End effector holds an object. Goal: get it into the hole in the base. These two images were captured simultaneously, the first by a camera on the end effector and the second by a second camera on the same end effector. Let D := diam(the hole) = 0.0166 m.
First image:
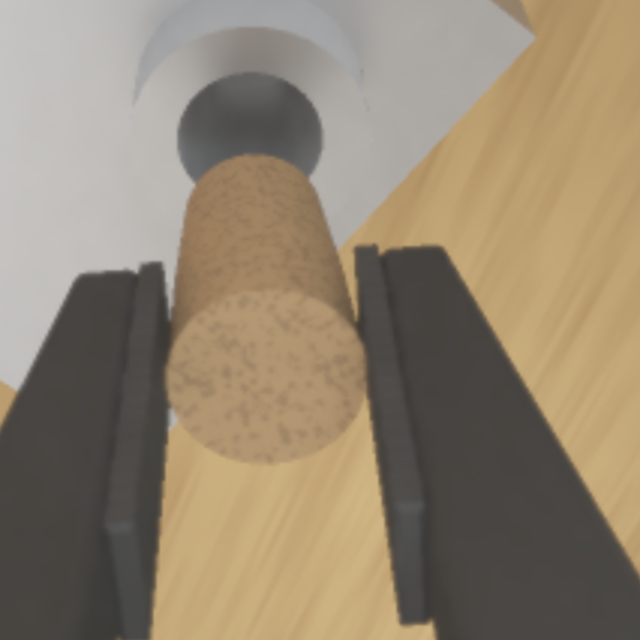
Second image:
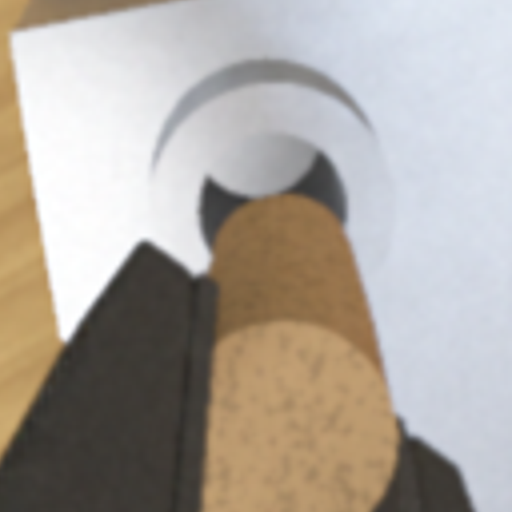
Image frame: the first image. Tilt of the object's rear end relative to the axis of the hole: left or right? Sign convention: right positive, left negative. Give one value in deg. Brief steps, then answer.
Tip at (253, 218)
30 mm back along its center line: (265, 360)
If it were straight, that would be at (258, 381)
The difference has a component of 8.0 px right
At about 11.49 px/mm, that's 8.0 / 11.49 = 0.7 mm
Its rear end leans asin(0.7 / 30) = 1° that way, so its tip points left
=> +1
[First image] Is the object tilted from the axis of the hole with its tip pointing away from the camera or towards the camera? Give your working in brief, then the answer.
If it were straight, the object would be seen about 28° from end-on
It's seen about 24° from end-on
Its rear end leans 28 - 24 = 4° towards the camera, so its tip points away from the camera
=> Away
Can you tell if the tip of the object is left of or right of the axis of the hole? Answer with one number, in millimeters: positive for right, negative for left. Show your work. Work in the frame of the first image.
Tip at (253, 218), hole at (249, 140)
Gap along the axis ≈ 18.6 mm
Pushed straight in, it lands at (251, 140)
Its miss has a component of 1.3 px right
Scale that way ≈ 8.87 px/mm
Offset = 1.3 / 8.87 = 0.1 mm
=> +0.1
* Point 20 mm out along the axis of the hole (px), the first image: (252, 225)
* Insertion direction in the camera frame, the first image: [0.02, -0.54, 0.84]
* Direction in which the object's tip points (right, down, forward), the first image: [0.00, -0.48, 0.88]
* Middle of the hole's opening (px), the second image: (272, 209)
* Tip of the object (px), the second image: (282, 267)
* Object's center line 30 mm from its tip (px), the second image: (284, 415)
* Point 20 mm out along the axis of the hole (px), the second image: (285, 273)
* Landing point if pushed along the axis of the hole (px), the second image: (271, 208)
